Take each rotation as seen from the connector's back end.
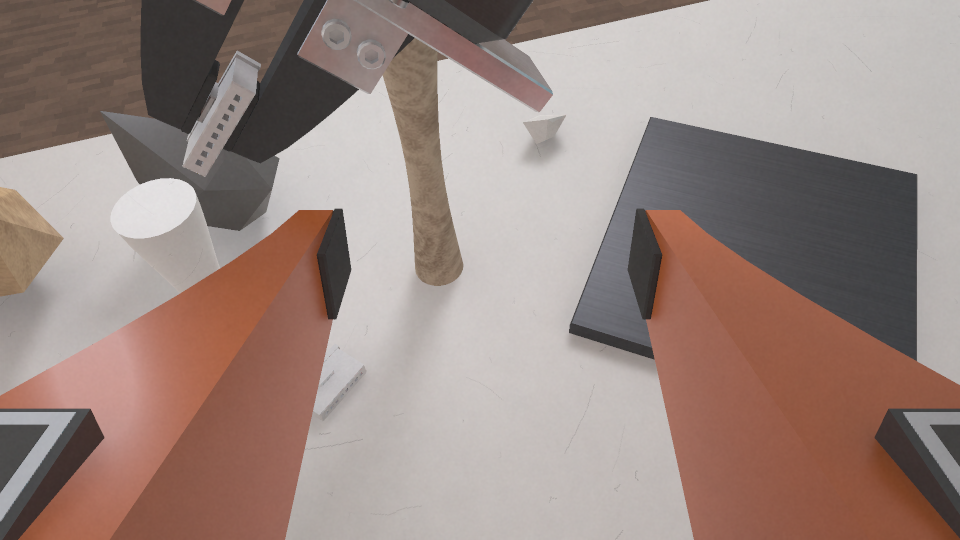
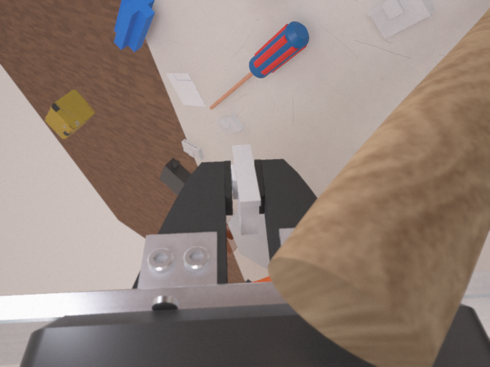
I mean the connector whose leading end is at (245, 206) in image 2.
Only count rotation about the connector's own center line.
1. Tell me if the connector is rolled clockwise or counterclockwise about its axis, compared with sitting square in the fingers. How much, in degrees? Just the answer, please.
counterclockwise, 3 degrees

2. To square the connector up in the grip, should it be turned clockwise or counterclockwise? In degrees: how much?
clockwise, 3 degrees

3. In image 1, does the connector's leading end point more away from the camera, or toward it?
toward
